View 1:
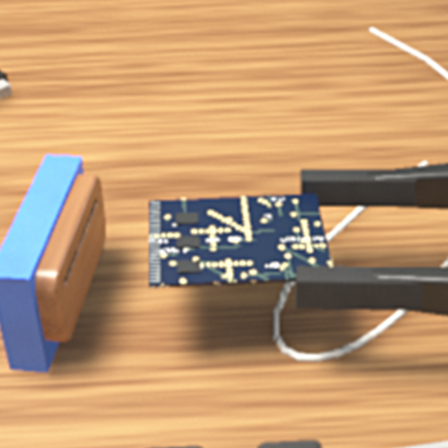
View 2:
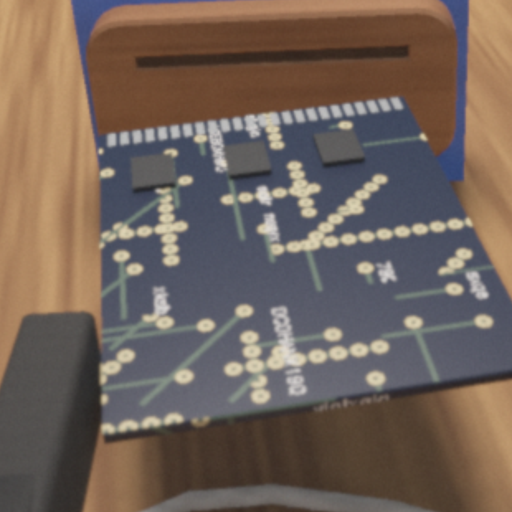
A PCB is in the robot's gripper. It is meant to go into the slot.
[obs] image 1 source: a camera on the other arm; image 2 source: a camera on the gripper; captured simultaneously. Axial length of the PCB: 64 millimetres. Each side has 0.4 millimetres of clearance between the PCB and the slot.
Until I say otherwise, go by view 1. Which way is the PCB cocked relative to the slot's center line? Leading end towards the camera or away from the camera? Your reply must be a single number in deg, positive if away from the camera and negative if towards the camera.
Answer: -8.4
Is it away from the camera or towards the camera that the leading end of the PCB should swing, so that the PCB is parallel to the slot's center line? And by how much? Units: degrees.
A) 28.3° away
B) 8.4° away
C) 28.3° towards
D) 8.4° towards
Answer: B
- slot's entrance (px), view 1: (81, 238)
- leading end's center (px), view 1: (149, 242)
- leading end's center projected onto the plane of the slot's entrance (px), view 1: (80, 237)
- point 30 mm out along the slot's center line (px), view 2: (264, 141)
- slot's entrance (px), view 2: (271, 58)
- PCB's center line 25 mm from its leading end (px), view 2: (276, 205)
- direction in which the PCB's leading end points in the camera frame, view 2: [-0.15, -0.48, 0.86]
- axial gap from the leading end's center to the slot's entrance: 26 mm
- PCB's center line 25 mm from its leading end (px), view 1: (217, 239)
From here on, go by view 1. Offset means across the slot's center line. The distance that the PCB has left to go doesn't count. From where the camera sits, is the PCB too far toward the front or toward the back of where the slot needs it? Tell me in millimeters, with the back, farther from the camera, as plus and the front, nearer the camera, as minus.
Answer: -3 mm
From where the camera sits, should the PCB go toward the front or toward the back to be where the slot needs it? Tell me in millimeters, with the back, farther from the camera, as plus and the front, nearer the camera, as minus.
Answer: +3 mm
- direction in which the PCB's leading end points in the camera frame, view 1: [-1.00, 0.04, -0.01]
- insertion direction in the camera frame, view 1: [-0.99, -0.06, 0.13]
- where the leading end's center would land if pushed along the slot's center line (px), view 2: (260, 49)
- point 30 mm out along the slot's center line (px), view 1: (161, 243)
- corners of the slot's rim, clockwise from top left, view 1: (96, 196), (97, 201), (65, 285), (64, 280)
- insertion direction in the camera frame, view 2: [0.03, -0.49, 0.87]
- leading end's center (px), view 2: (253, 119)
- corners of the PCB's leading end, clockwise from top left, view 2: (102, 134), (399, 96), (399, 104), (103, 142)
